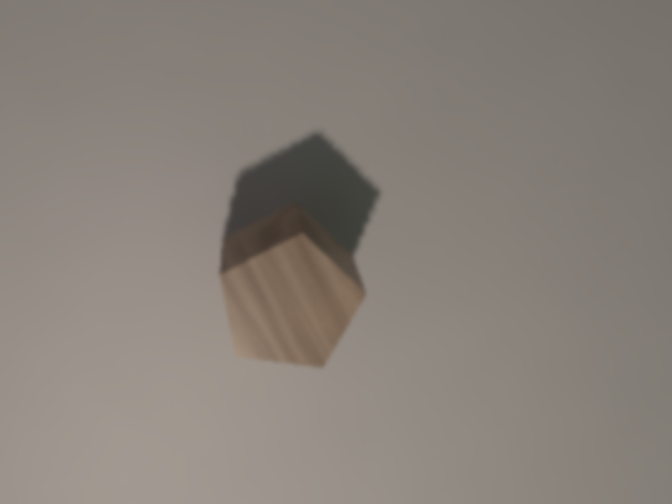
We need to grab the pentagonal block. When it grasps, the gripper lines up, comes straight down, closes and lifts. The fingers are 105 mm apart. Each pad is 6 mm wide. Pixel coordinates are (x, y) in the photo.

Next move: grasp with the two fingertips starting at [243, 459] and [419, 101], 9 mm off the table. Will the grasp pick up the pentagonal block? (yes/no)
yes
